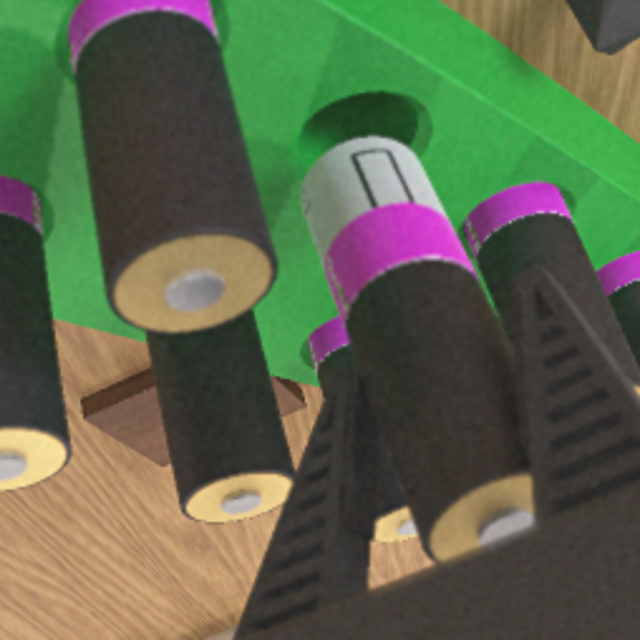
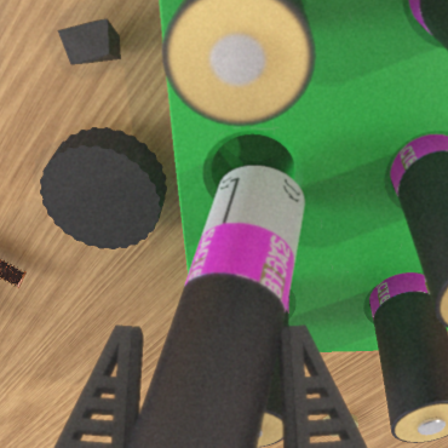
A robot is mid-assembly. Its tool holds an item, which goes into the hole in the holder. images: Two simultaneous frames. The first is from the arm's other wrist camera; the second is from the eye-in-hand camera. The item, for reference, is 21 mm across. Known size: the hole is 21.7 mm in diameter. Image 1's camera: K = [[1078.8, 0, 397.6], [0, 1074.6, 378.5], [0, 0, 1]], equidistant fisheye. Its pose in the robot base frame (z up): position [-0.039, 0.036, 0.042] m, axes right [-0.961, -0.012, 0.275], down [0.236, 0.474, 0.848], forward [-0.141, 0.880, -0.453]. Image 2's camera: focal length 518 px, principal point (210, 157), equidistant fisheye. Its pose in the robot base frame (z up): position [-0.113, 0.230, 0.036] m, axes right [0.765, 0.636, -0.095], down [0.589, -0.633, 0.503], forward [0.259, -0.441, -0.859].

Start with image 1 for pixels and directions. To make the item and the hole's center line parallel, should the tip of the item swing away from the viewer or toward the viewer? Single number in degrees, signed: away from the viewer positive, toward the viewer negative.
-13
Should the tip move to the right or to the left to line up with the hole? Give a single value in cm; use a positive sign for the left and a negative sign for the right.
-0.23
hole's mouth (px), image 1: (361, 144)
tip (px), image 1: (361, 187)
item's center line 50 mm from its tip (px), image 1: (454, 406)
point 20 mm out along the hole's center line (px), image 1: (393, 234)
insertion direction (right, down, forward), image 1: [-0.27, -0.85, 0.45]
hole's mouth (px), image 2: (252, 175)
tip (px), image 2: (261, 197)
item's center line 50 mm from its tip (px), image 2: (210, 388)
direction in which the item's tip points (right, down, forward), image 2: [0.24, -0.64, 0.73]
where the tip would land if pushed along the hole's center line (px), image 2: (261, 178)
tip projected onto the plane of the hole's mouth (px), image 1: (348, 150)
